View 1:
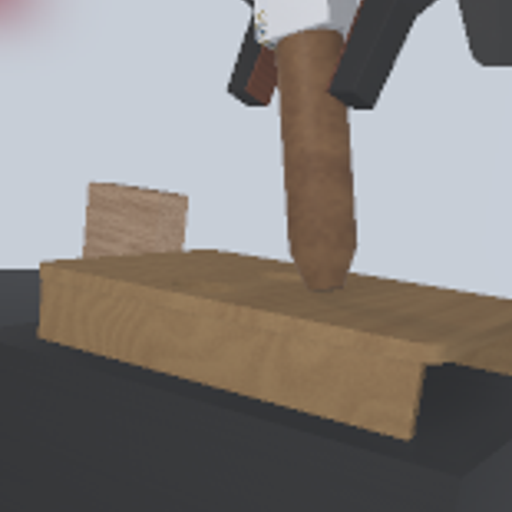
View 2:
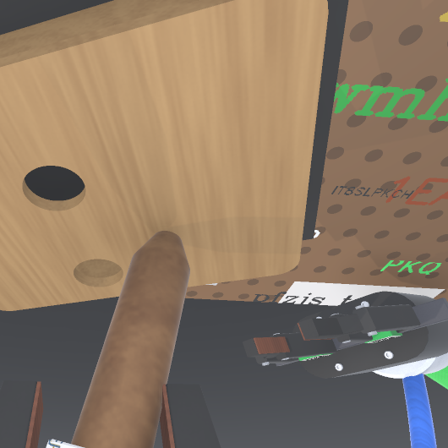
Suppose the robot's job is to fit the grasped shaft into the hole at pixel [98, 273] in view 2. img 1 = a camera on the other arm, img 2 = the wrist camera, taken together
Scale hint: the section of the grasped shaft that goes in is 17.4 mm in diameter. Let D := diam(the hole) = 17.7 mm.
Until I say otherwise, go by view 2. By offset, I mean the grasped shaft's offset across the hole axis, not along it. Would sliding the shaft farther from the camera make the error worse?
No
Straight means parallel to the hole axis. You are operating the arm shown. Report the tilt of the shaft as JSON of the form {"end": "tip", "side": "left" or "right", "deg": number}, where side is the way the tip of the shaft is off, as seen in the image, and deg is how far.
{"end": "tip", "side": "right", "deg": 16.3}
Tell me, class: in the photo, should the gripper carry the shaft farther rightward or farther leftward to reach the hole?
It should carry it farther leftward.
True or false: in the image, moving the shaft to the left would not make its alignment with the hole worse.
True
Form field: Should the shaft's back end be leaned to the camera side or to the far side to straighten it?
The back end should be leaned 2.4° to the far side.
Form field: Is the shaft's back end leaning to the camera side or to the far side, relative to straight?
The back end leans 2.4° to the camera side.
